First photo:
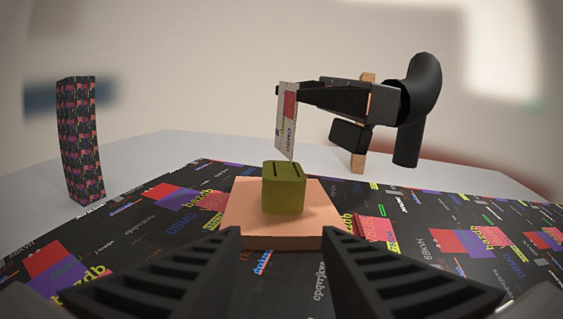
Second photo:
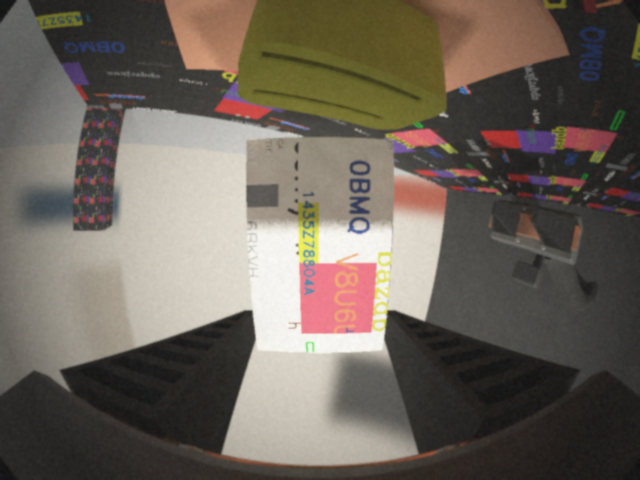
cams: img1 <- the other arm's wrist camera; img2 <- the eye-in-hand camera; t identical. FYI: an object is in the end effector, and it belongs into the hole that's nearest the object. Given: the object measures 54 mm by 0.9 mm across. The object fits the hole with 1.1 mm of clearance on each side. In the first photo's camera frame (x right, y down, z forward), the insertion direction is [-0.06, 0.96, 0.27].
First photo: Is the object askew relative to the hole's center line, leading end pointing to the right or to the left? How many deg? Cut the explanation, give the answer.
1° left

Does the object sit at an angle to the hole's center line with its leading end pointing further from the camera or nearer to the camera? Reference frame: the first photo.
Further

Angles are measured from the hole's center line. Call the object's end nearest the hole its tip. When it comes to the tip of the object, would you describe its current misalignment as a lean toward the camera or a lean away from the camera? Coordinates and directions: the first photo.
Away

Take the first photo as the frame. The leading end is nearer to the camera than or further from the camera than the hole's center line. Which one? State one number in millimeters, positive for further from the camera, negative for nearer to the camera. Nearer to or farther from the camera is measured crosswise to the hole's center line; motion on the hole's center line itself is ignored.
3

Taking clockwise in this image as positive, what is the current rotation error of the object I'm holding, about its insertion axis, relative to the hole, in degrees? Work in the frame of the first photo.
-19°

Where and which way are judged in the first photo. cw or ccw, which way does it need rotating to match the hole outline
cw
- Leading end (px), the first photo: [282, 153]
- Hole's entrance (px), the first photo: [274, 168]
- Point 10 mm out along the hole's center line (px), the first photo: [275, 160]
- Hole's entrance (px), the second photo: [323, 103]
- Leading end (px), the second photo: [319, 137]
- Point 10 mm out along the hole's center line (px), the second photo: [320, 124]
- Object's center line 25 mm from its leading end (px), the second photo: [319, 205]
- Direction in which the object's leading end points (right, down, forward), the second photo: [0.00, -0.99, -0.16]
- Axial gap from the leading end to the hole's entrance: 18 mm
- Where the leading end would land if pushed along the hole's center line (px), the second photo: [324, 93]
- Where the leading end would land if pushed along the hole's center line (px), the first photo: [281, 167]
